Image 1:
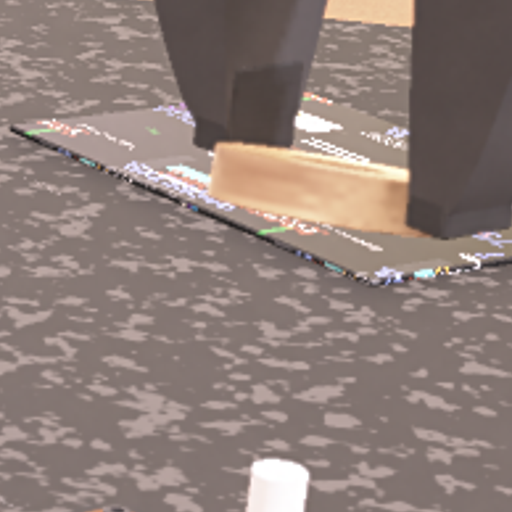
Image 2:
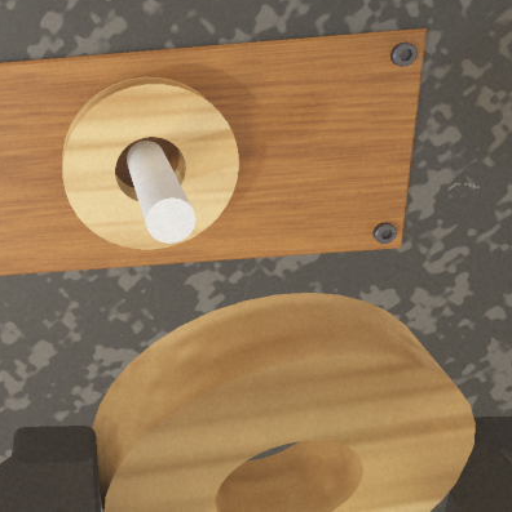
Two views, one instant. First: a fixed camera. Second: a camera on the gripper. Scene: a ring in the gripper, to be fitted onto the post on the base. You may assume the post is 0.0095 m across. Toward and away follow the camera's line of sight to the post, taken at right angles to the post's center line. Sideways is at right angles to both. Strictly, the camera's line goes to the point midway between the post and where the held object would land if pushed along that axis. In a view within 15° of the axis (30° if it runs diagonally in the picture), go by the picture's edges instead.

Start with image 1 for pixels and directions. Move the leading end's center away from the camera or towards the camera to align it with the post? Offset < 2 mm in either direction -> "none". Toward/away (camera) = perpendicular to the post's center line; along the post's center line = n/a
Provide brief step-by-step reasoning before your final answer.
Image 1: leading end at (328, 215), post at (280, 470)
Image 2: leading end at (257, 419), post at (170, 220)
Let g be the gap along the axis, d the offset away from image 1's camera, and s the offset to the right in image 1
s ≈ 2.0 mm
In image 1 it looks 44.9 mm out along the axis: 0.93 g + 0.36 d = 44.9
In image 2 it looks 26.7 mm out along the axis: 0.45 g + 0.83 d + 0.33 s = 26.7
Solving: g = 45.7 mm, d = 6.6 mm
Answer: towards
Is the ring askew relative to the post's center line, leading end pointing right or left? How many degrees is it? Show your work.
Leading end at (328, 215)
10 mm back along its center line: (338, 158)
If it were straight, that would be at (335, 160)
The difference has a component of 2.9 px right
At about 5.95 px/mm, that's 2.9 / 5.95 = 0.5 mm
Its tail end leans asin(0.5 / 10) = 3° that way, so its leading end points left
Answer: left, 3 deg
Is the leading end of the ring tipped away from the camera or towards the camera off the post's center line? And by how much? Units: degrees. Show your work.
If it were straight, the ring would be seen about 74° from end-on
It's seen about 86° from end-on
Its tail end leans 86 - 74 = 12° away from the camera, so its leading end points towards the camera
Answer: towards, 12 deg
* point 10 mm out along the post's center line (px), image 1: (287, 418)
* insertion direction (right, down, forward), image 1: [-0.05, 0.93, 0.36]
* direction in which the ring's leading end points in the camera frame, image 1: [-0.15, 0.97, 0.17]
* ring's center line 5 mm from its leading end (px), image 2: (274, 455)
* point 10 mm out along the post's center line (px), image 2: (180, 244)
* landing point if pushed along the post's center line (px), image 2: (186, 250)
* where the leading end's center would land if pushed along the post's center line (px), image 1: (293, 458)
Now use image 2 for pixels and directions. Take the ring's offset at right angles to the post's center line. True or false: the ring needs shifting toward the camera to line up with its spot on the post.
True
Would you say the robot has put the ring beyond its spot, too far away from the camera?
Yes
